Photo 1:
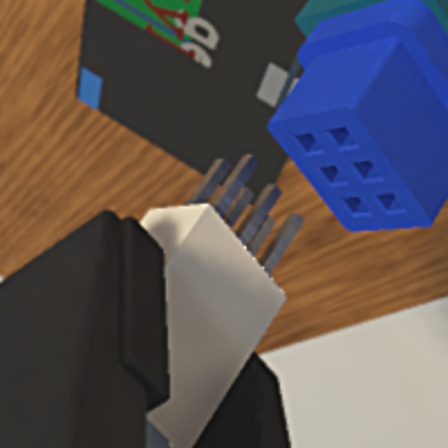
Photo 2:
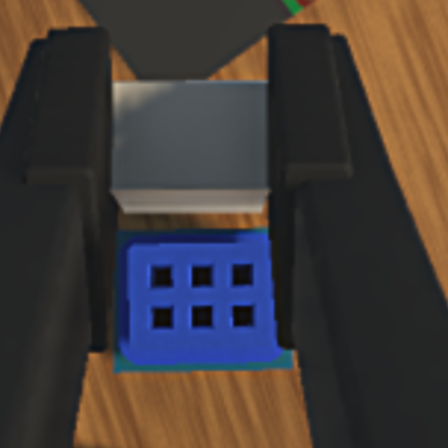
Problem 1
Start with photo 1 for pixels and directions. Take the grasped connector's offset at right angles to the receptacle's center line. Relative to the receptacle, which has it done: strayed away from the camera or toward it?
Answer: away
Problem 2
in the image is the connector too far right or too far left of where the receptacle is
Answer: too far left
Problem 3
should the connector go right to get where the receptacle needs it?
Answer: yes
